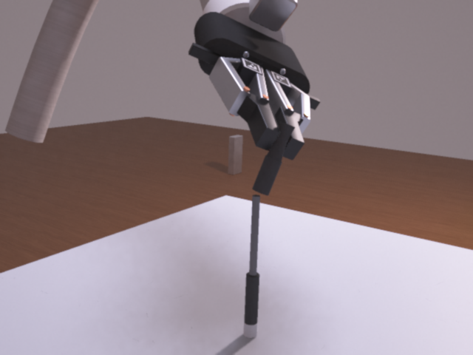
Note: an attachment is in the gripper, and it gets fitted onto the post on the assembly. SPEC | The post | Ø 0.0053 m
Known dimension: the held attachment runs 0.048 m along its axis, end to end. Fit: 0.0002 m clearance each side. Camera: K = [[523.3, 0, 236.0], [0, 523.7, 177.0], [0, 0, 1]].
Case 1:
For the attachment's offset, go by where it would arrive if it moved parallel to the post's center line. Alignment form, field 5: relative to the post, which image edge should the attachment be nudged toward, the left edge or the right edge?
Left edge
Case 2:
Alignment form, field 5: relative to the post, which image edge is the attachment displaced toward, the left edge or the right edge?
Right edge
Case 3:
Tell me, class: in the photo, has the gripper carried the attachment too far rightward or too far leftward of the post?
It has carried it too far rightward.
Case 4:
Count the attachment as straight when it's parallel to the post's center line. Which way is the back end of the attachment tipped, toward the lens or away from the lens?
Away from the lens
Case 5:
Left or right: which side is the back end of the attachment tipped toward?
Right
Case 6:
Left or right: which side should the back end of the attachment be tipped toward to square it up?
Left
